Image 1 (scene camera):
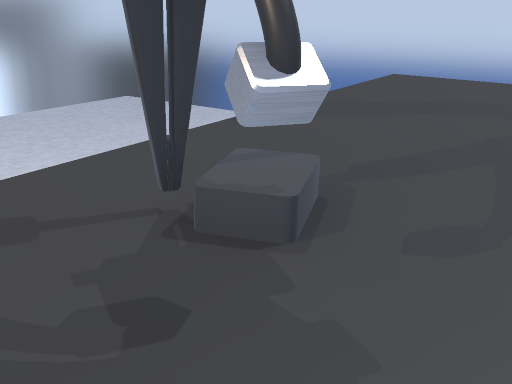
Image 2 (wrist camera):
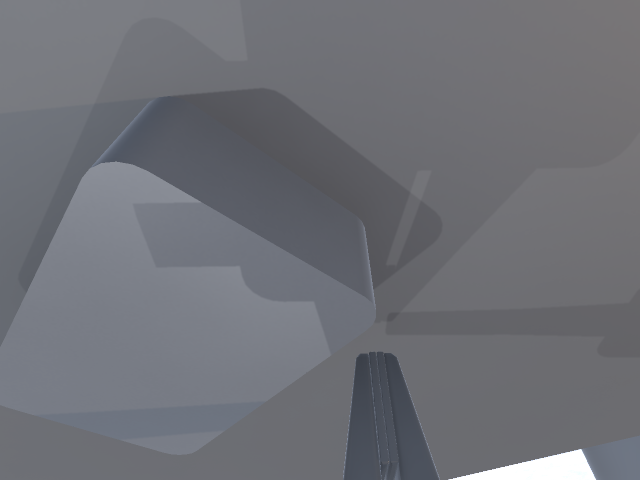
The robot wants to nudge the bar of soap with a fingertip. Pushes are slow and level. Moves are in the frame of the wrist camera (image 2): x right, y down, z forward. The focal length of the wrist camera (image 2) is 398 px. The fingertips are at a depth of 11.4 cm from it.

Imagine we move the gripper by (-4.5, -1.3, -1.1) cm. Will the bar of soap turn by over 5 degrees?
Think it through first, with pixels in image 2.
The push goes from (374, 362) to (209, 324).
In image 2, it goes mostly left.
The center of mass is at (175, 314).
The push's line passes through the center of mass.
Pushing left, through the center of mass, slides it with almost no turn.
Answer: No.

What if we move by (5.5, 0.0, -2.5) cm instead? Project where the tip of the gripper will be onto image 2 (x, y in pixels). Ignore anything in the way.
(633, 396)
